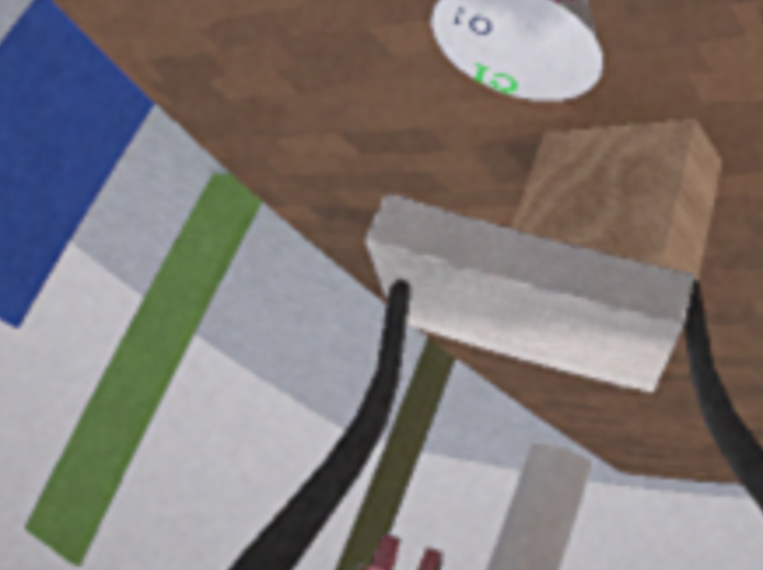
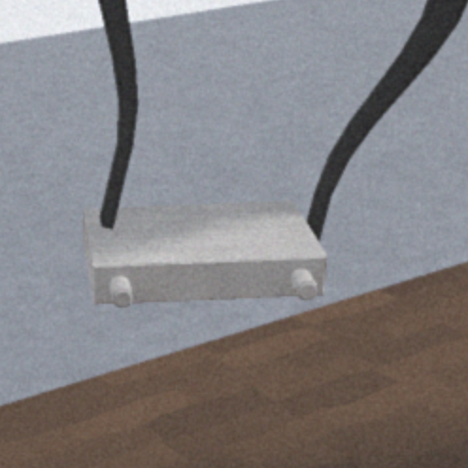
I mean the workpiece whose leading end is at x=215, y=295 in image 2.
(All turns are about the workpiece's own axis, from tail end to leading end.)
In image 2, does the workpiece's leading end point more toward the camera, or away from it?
toward
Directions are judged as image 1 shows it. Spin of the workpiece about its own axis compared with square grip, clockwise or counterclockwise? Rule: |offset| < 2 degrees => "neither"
clockwise
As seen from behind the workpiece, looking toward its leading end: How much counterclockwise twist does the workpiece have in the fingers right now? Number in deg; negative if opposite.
-17
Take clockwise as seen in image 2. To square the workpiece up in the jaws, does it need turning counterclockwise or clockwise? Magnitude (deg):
17 degrees clockwise
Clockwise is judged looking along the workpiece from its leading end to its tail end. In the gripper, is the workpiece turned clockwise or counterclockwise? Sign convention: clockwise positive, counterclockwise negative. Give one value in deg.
-17
